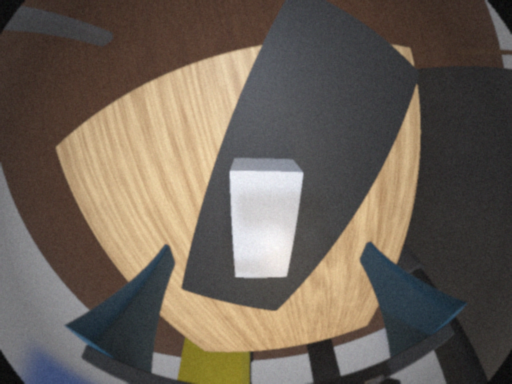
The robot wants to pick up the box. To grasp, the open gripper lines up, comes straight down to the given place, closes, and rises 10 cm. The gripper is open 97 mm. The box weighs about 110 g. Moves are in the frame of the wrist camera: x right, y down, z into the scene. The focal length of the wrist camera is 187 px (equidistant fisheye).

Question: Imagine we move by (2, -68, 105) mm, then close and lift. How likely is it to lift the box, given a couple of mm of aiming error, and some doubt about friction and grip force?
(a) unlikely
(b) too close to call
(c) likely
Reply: b
